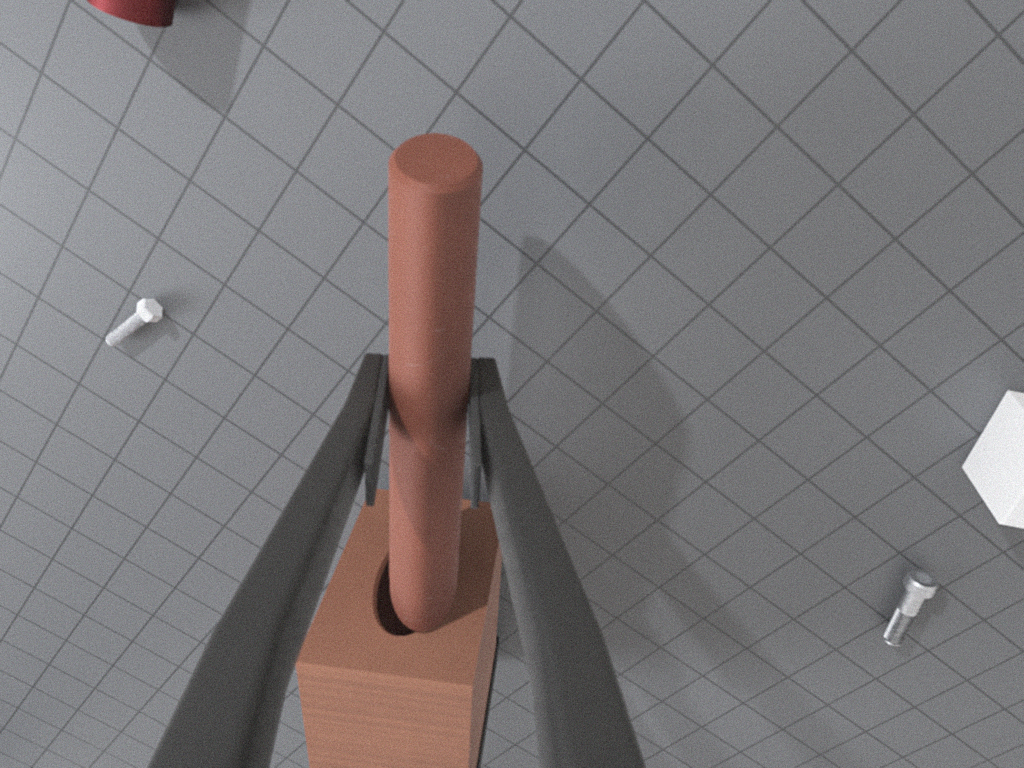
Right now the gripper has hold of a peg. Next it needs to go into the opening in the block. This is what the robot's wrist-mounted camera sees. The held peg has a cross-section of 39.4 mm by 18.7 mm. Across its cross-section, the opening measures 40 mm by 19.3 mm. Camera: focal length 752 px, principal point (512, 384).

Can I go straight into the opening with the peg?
No. Roll the peg 9.9 deg clockwise, as seen from its back end. Shift the peg 2.5 mm left and 0.8 mm away from the camera. Then guide it straight in.
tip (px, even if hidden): (423, 577)
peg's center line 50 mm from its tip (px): (428, 432)
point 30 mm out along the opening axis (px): (414, 493)
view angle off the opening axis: 44.1 deg
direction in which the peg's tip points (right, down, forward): [-0.08, 0.85, 0.53]
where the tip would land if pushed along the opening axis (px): (423, 578)
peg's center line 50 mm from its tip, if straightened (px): (423, 431)
